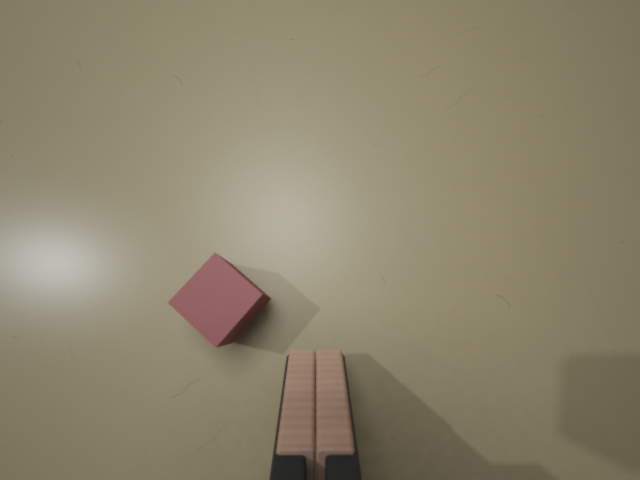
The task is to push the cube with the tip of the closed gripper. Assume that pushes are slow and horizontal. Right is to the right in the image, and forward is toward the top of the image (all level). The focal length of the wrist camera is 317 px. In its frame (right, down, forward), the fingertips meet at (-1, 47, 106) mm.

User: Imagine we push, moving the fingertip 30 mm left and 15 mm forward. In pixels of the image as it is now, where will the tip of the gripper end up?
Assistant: (227, 333)

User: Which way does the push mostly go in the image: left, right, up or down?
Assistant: left

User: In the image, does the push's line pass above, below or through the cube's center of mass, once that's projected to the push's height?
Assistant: Below it

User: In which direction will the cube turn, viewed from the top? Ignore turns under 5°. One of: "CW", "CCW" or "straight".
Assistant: CW
